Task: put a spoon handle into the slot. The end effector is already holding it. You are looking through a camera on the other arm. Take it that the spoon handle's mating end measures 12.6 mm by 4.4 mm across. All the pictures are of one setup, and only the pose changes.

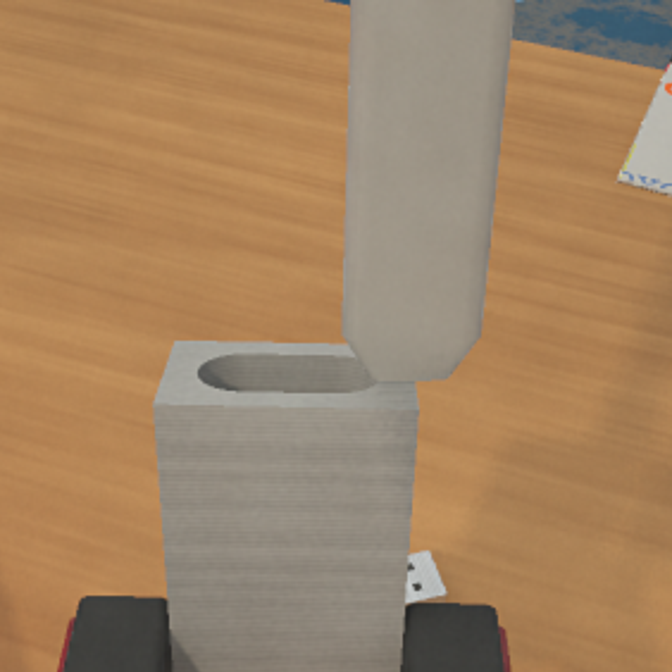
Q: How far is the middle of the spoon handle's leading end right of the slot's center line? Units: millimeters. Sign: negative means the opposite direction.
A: 11.1
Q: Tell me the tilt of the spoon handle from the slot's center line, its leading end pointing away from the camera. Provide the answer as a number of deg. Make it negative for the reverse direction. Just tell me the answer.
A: 0
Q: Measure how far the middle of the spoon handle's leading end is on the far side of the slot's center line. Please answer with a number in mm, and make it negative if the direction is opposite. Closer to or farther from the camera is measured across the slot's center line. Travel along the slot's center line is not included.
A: -0.8
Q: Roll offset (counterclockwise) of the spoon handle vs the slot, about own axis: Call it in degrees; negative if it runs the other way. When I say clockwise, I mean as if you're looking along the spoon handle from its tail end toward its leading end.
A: 4
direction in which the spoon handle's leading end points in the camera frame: [-0.02, 0.84, 0.55]
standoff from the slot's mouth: 0.5 mm

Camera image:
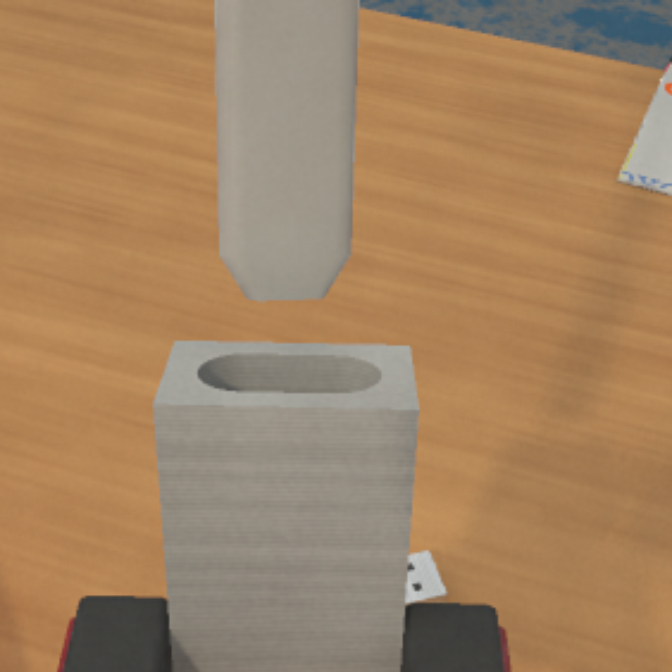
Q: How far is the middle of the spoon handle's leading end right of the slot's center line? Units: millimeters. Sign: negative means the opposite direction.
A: -0.3
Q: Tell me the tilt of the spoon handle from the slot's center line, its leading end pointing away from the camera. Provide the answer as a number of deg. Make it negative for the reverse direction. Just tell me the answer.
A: -9
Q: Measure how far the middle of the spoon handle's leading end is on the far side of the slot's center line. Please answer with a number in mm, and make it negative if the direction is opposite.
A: 6.0
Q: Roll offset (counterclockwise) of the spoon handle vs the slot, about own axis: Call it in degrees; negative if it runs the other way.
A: 16
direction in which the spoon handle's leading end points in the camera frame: [-0.02, 0.91, 0.41]
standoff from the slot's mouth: 5.1 mm

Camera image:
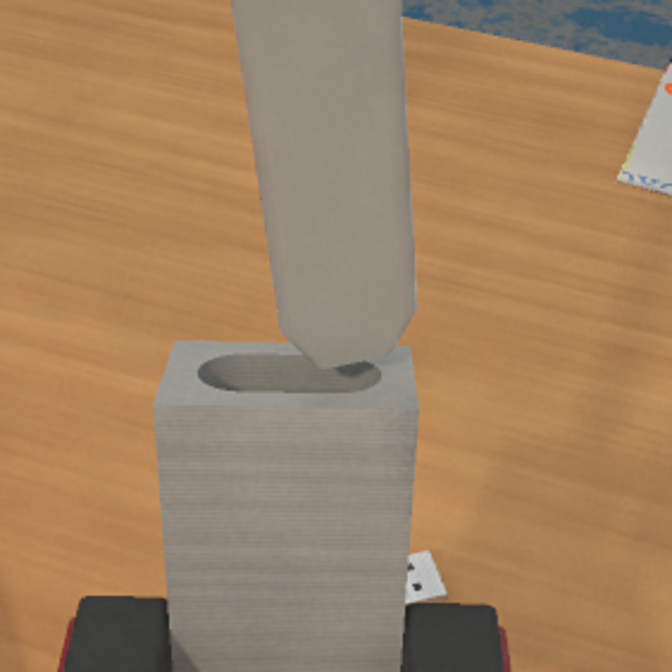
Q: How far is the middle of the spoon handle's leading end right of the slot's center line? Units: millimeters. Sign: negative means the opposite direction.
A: 5.8
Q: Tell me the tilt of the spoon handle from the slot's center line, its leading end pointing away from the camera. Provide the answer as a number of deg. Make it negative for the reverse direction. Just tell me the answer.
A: 8
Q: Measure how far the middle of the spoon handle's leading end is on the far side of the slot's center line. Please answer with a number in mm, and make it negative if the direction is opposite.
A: -0.2
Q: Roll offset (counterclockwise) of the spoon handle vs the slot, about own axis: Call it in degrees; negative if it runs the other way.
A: 12
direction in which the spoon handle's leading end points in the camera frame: [0.11, 0.75, 0.66]
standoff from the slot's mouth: 1.9 mm

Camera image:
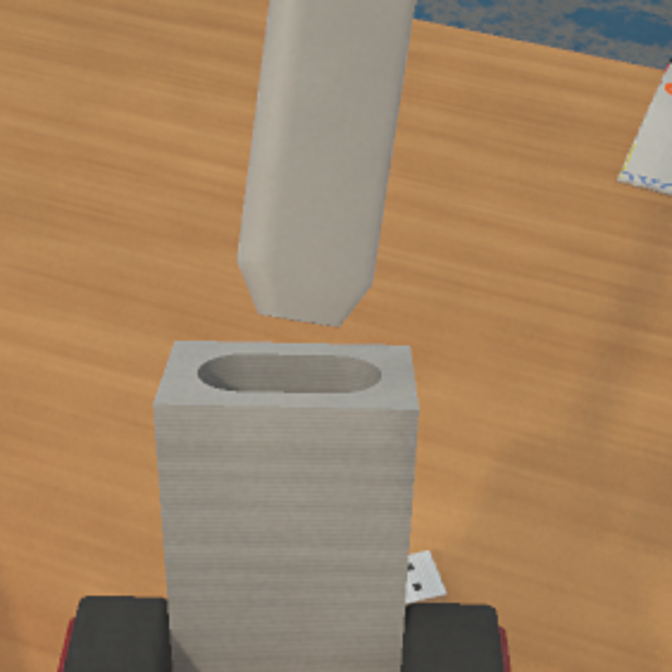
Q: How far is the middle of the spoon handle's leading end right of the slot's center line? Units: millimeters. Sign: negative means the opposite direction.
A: 0.9
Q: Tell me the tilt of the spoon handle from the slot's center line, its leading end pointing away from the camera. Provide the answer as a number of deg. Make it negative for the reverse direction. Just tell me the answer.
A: -21
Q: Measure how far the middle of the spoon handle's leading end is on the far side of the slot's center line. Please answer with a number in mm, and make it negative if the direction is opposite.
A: -5.4
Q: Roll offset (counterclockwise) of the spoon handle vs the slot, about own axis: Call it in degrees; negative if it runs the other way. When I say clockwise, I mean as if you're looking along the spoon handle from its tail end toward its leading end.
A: 29
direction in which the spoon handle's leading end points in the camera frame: [-0.15, 0.97, 0.20]
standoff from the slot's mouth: 7.0 mm

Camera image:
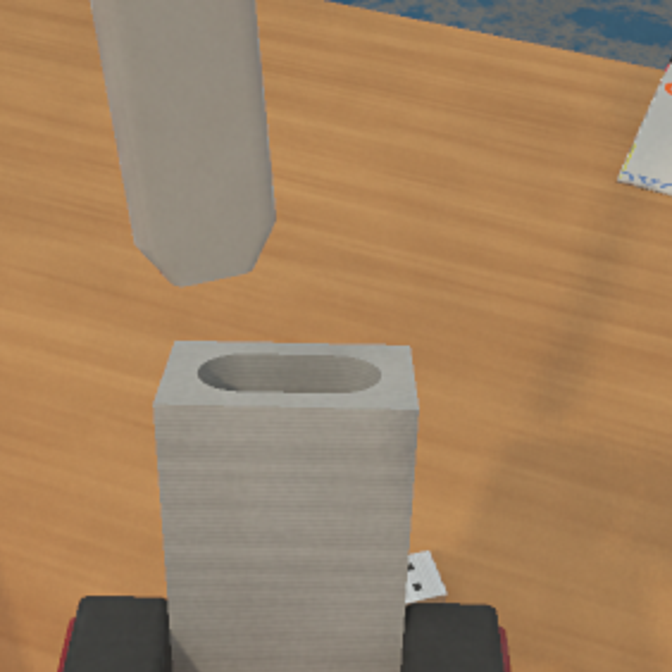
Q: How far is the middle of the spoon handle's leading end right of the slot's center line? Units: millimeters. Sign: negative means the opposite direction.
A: -6.8
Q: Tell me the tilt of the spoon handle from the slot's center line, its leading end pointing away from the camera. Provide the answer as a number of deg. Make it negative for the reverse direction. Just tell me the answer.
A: 5
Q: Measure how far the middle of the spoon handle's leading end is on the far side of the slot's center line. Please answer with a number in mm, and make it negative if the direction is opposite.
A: 0.7
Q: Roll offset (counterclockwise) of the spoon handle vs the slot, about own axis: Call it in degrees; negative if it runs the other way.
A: 21
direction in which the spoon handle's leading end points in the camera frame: [0.07, 0.78, 0.62]
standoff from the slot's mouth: 9.1 mm

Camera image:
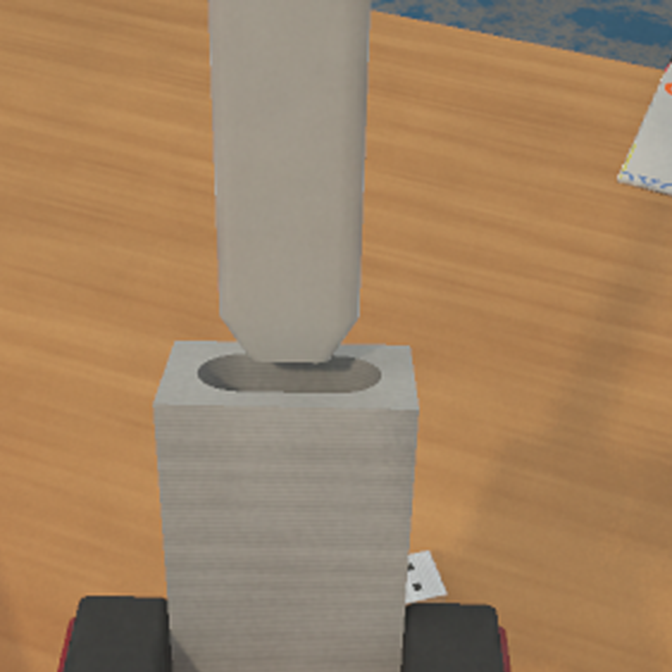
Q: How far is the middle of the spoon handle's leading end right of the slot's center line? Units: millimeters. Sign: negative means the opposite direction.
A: 0.0
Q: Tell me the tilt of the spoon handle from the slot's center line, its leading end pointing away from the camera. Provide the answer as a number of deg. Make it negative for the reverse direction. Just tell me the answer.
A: 0
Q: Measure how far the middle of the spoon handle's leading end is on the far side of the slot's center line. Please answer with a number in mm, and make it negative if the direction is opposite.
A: 0.0
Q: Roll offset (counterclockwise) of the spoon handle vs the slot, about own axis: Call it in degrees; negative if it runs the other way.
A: 0
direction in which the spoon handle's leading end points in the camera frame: [-0.02, 0.84, 0.55]
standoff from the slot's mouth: 1.6 mm
